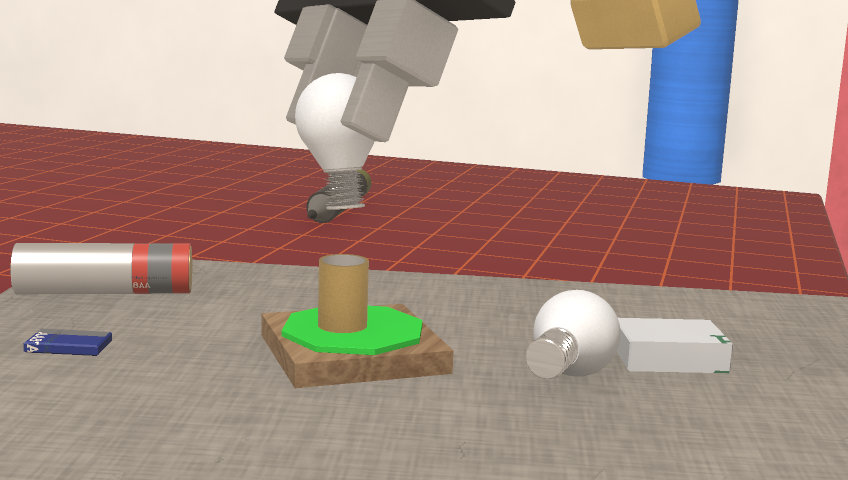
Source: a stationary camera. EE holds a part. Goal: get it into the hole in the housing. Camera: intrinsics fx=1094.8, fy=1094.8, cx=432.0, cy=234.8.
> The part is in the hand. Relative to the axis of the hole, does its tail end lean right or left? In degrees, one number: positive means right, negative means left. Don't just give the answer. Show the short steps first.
Bottom at (345, 208)
30 mm back along its center line: (339, 121)
If it were straight, that would be at (347, 122)
The difference has a component of 8.7 px left
At about 2.91 px/mm, that's 8.7 / 2.91 = 3.0 mm
Its tail end leans asin(3.0 / 30) = 6° that way, so its bottom points right
Answer: -6
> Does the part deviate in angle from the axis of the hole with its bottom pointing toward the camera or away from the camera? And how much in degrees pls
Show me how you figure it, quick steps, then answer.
If it were straight, the part would be seen about 78° from end-on
It's seen about 88° from end-on
Its tail end leans 88 - 78 = 10° away from the camera, so its bottom points toward the camera
Answer: toward, 10°
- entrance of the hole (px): (343, 260)
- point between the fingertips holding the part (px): (334, 131)
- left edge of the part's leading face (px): (326, 209)
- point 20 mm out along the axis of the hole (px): (345, 204)
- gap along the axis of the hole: 18.9 mm
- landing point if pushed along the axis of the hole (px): (344, 260)
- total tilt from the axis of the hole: 11°
